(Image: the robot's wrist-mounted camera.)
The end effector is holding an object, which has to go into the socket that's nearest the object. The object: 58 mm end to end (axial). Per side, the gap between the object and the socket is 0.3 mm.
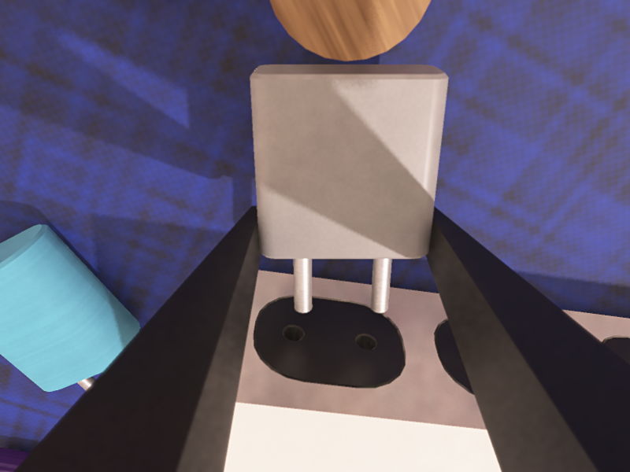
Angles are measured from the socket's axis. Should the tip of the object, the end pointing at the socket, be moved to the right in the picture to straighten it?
No
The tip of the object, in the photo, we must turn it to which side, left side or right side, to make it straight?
left
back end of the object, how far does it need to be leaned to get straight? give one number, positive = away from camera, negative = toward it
-5°
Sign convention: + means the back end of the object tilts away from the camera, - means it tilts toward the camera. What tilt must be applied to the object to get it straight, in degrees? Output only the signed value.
-5
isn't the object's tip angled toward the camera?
yes
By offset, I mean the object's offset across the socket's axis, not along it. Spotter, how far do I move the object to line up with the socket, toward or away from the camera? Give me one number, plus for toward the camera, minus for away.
+1 mm
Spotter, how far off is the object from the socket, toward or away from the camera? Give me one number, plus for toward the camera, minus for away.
-1 mm
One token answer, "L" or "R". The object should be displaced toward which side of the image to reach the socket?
L
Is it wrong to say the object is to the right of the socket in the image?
No
